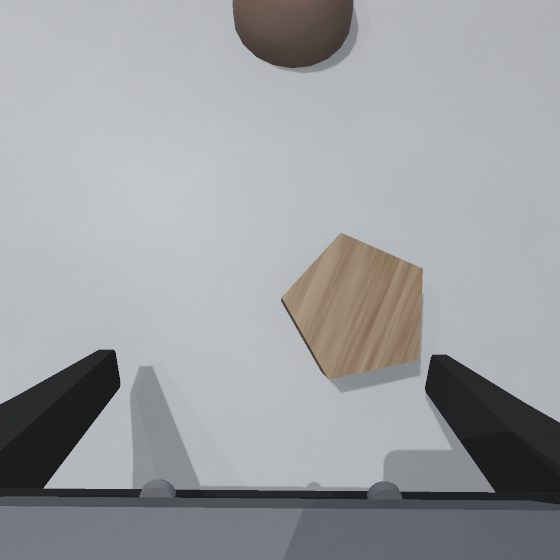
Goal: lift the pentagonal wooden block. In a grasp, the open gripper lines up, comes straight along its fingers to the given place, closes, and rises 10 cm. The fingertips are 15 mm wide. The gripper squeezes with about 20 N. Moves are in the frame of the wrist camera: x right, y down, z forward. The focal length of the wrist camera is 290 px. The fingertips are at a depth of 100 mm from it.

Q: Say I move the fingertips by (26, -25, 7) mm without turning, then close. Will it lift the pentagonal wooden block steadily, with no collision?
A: Yes.
